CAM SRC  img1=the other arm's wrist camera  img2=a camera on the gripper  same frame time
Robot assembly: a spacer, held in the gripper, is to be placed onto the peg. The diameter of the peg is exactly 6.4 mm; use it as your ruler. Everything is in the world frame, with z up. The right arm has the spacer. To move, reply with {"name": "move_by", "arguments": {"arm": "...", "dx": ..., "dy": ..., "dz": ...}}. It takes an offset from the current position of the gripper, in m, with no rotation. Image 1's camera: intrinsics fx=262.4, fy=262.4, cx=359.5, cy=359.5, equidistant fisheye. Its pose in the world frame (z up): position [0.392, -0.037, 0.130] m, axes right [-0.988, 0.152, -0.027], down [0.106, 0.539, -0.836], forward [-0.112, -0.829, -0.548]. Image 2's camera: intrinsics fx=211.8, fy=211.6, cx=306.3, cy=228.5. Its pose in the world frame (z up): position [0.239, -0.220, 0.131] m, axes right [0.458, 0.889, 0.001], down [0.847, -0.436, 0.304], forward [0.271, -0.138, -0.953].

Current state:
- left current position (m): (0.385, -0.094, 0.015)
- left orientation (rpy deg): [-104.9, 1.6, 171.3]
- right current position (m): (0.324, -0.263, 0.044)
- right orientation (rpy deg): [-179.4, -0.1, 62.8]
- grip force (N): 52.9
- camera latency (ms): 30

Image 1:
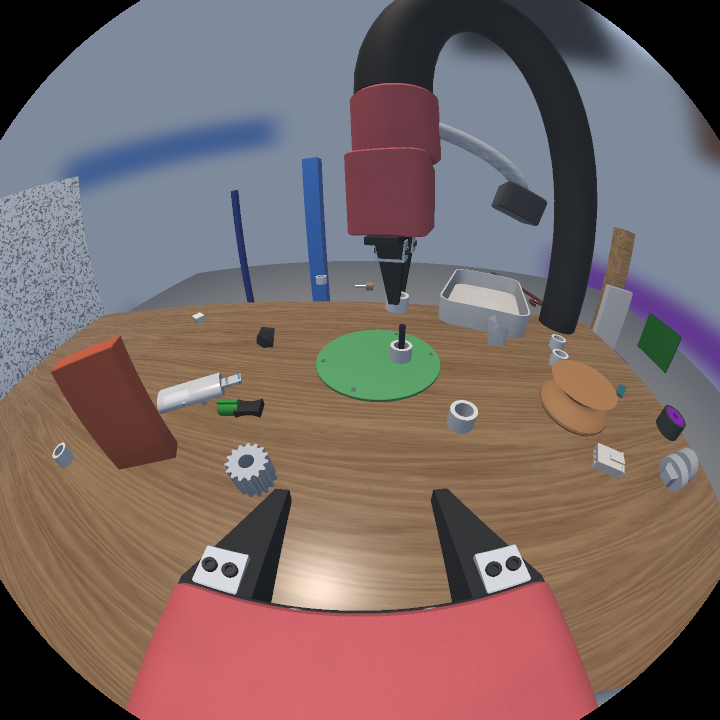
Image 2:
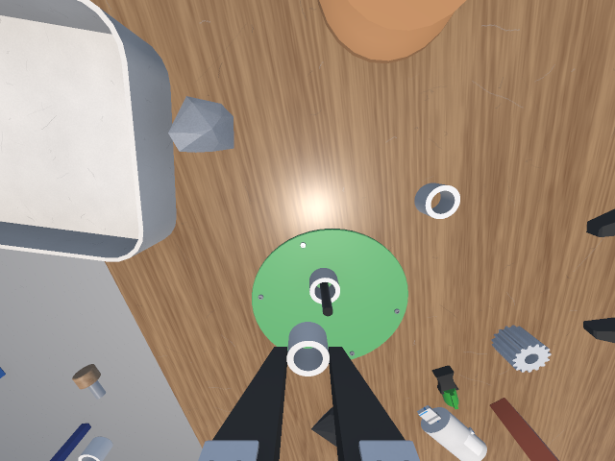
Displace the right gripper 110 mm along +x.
{"name": "move_by", "arguments": {"arm": "right", "dx": 0.110, "dy": 0.000, "dz": 0.000}}
